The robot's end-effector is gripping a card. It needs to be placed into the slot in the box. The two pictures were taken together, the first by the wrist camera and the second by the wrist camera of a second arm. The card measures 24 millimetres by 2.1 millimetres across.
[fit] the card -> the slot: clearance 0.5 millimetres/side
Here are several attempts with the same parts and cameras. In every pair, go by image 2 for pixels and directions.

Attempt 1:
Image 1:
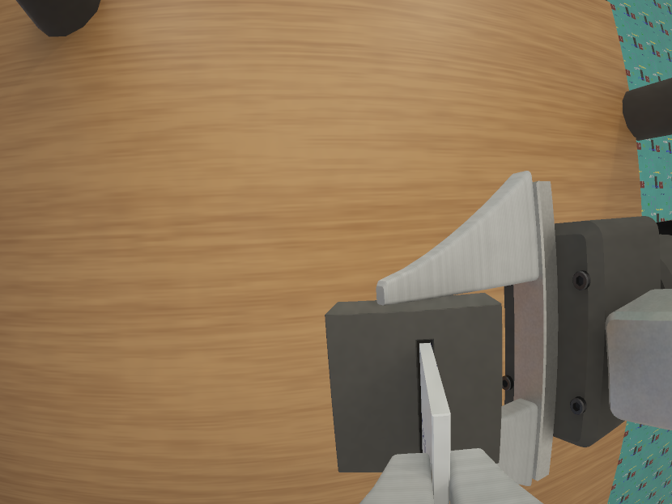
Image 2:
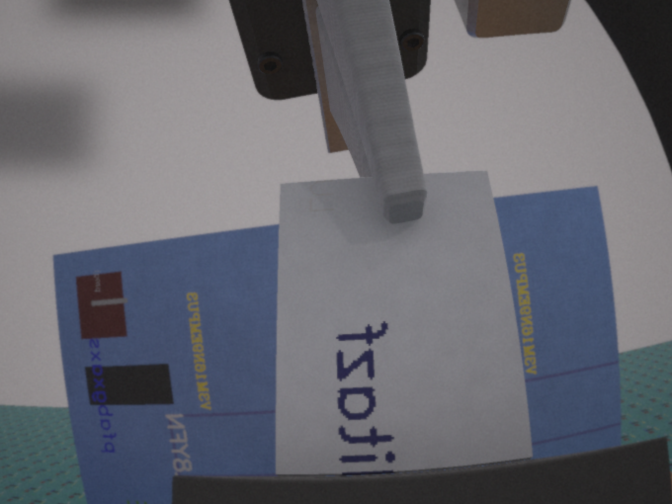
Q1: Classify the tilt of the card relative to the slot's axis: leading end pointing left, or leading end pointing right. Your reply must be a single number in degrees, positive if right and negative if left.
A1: 0.0

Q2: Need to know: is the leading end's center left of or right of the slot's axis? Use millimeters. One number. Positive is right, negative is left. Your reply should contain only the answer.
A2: 0.0

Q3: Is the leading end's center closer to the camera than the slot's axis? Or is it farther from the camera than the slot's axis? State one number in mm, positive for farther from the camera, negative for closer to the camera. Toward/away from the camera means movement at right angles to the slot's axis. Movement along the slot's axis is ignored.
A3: 0.0

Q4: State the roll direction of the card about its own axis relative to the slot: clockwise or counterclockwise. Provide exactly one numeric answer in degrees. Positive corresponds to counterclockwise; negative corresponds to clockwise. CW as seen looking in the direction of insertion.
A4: 0.0

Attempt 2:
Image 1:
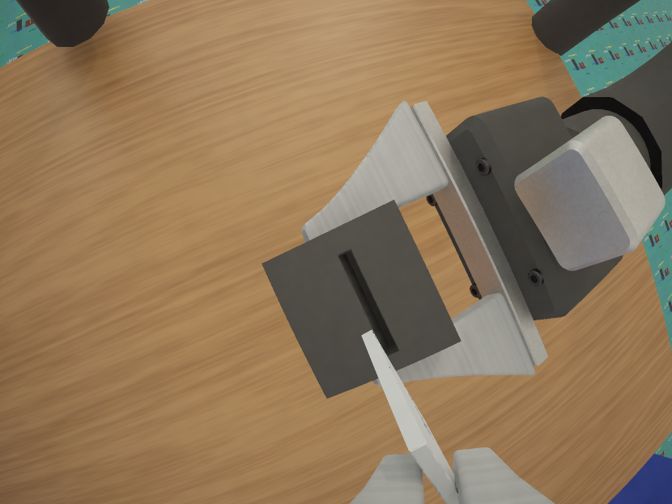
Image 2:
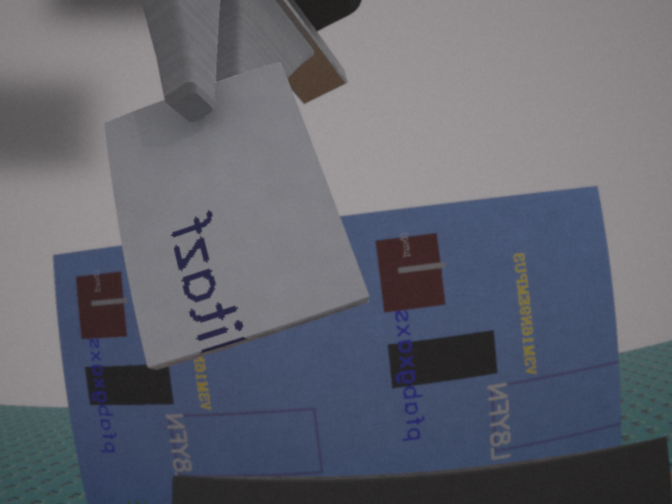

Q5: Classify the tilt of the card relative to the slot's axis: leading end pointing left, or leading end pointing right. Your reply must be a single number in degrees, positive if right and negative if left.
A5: 17.3

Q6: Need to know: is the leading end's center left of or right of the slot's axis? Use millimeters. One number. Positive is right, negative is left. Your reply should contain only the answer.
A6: -14.1

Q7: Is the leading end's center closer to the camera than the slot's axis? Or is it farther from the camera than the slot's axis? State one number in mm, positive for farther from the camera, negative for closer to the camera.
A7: 1.1

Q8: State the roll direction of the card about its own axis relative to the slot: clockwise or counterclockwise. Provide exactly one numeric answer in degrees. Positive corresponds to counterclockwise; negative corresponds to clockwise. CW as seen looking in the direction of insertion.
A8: 2.1
